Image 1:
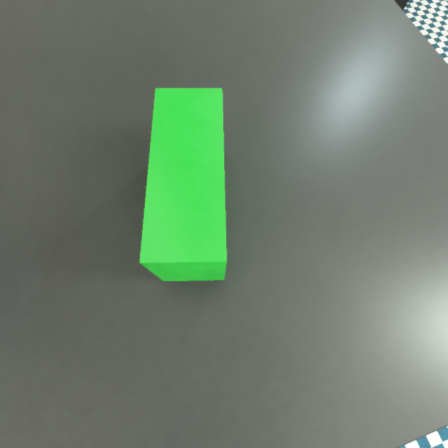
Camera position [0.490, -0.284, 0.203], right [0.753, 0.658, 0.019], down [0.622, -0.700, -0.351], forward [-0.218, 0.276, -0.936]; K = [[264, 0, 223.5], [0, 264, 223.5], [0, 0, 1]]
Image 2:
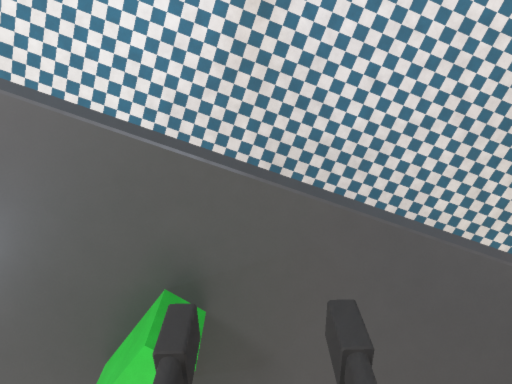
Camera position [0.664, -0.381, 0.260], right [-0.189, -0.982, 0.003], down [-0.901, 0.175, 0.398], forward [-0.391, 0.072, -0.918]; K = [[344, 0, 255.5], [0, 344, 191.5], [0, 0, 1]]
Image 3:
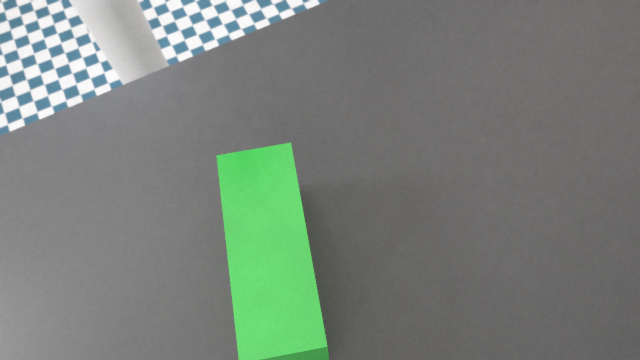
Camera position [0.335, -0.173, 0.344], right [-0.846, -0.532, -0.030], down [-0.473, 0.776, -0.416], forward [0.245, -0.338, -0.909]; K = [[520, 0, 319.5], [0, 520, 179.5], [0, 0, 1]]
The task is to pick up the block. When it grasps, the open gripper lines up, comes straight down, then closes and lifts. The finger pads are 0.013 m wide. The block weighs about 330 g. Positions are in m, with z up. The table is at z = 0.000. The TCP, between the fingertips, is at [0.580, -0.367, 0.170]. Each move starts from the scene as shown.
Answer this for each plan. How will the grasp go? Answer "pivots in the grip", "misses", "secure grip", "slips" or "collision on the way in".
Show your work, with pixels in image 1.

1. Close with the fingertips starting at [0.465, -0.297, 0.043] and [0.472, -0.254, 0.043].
Open fingertips: [171, 310] and [229, 263]
Their height above the table: 0.043 m
Way in: a finger hits the block at [223, 243].
Answer: collision on the way in

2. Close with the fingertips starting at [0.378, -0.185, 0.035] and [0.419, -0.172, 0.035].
Open fingertips: [195, 124] and [245, 142]
Their height above the table: 0.035 m
Way in: a finger hits the block at [175, 96].
Answer: collision on the way in
